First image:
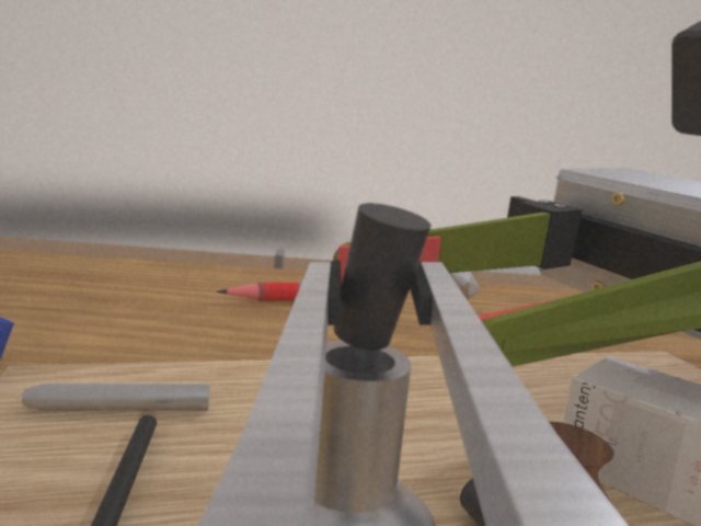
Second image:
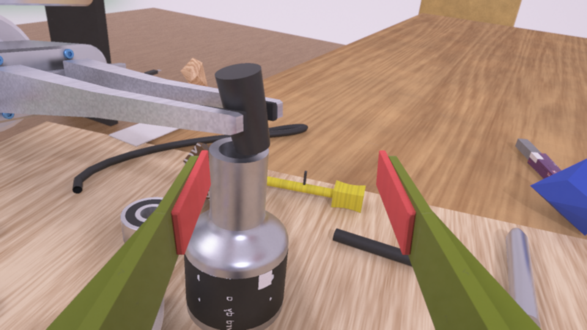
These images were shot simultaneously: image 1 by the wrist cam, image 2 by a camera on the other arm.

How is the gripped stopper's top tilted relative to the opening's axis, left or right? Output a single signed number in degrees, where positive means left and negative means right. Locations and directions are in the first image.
-9
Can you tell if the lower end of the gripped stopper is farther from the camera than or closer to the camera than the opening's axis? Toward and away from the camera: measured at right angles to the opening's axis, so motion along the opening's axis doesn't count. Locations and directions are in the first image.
farther
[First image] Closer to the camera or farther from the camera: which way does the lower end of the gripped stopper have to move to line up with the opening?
closer
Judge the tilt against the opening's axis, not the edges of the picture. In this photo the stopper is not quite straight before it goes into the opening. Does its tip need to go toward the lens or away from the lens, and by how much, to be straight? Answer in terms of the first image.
Toward the lens, 8°
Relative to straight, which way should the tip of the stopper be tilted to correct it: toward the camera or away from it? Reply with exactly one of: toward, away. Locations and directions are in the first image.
toward
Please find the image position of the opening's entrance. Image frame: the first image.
[360, 359]
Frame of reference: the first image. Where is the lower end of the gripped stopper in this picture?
[361, 334]
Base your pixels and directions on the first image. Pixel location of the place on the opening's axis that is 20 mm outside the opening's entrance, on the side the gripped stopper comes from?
[368, 267]
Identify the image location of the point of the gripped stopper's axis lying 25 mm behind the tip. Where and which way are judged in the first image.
[390, 229]
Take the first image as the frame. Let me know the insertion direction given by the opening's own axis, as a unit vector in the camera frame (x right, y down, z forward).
[-0.09, 0.97, 0.22]
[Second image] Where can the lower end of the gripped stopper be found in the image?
[252, 146]
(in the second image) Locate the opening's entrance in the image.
[239, 149]
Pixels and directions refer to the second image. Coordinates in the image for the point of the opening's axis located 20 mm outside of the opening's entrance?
[240, 97]
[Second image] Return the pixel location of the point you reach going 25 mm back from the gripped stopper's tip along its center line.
[239, 80]
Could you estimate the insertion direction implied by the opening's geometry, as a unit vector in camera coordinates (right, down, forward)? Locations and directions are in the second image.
[-0.08, 0.88, 0.47]
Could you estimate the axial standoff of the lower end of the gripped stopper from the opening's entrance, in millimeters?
3.3 mm
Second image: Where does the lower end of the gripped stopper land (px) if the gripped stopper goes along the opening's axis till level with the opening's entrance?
[252, 154]
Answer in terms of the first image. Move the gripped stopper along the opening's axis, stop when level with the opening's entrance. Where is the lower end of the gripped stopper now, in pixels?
[360, 348]
